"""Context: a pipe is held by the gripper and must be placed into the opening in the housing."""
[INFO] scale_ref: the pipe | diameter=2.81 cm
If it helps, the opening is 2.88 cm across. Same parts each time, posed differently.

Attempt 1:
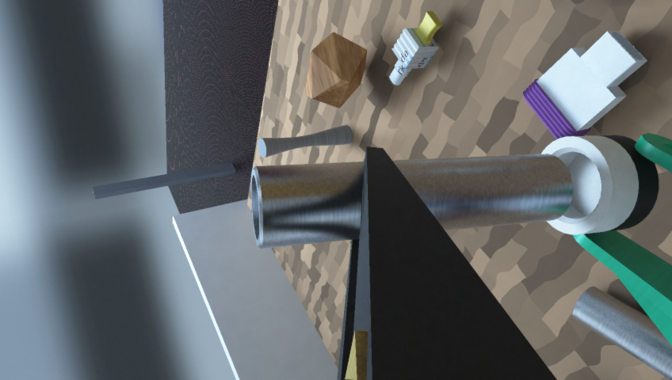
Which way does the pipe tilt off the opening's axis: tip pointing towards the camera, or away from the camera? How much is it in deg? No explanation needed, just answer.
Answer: 0 degrees
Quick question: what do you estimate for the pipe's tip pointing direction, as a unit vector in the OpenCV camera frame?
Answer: [0.96, -0.06, 0.28]

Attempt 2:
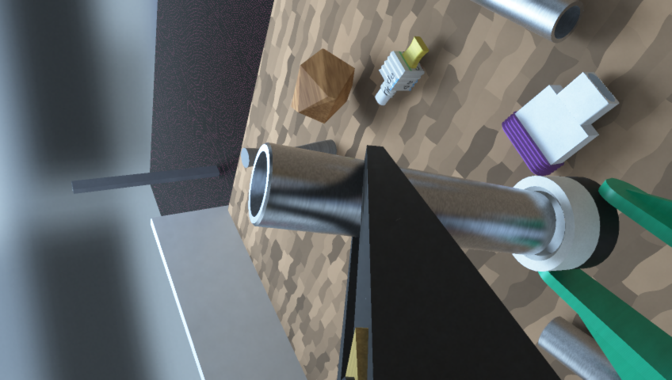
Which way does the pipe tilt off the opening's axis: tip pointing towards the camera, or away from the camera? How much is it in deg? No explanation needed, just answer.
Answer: Away, 5 degrees
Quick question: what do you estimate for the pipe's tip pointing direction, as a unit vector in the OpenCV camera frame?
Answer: [0.91, 0.14, 0.38]

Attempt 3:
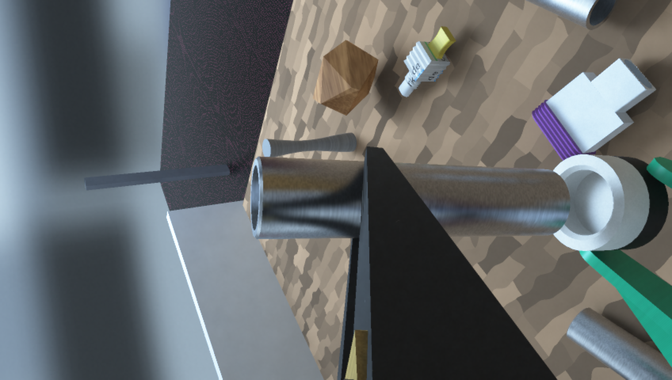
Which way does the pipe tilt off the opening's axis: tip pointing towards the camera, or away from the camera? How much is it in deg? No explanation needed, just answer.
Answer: 0 degrees
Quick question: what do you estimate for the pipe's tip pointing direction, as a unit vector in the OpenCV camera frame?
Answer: [0.95, 0.02, 0.30]

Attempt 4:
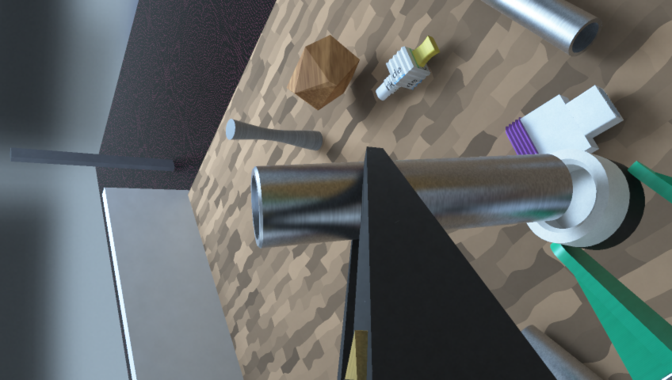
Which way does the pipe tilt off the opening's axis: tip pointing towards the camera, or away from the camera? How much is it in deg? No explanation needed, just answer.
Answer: Towards, 5 degrees
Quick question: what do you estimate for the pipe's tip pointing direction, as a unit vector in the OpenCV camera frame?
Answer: [0.96, -0.06, 0.28]

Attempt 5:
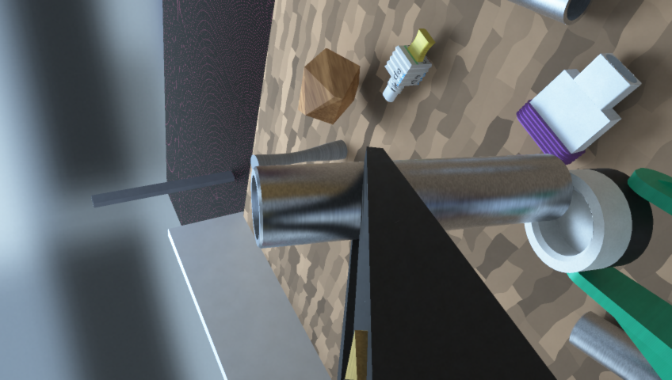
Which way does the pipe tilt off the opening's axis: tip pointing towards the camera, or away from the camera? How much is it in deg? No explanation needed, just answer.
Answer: 0 degrees
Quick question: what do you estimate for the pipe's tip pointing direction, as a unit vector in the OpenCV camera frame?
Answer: [0.96, -0.06, 0.28]

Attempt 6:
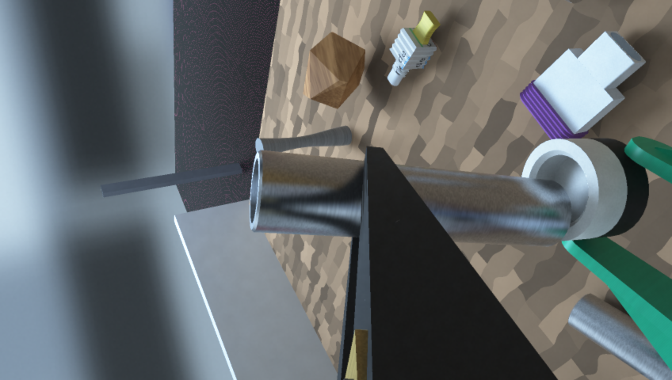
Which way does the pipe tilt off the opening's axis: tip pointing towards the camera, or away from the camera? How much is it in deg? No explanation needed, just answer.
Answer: Away, 2 degrees
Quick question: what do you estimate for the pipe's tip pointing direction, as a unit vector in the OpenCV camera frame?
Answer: [0.96, 0.08, 0.28]

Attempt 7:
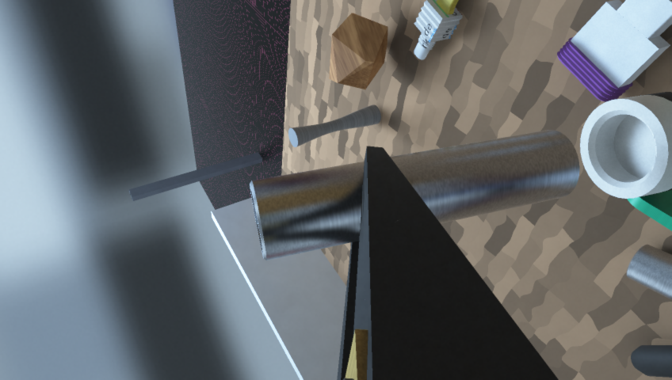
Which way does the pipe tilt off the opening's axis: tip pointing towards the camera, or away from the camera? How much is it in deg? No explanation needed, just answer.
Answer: 0 degrees
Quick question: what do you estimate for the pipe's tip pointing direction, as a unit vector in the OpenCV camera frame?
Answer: [0.96, -0.18, 0.22]

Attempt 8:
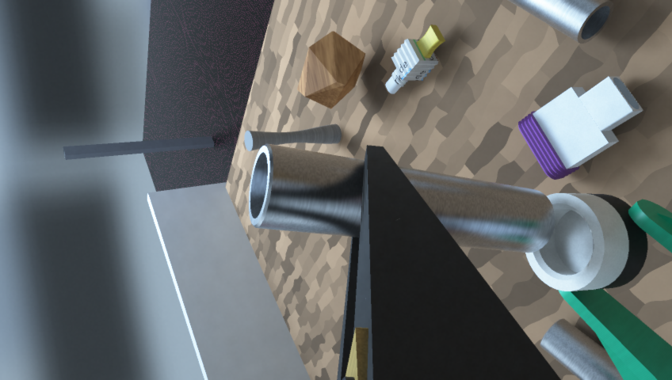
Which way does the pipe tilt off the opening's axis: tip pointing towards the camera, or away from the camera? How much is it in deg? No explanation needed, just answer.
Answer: Away, 5 degrees
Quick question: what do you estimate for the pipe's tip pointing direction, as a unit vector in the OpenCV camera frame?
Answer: [0.91, 0.13, 0.39]
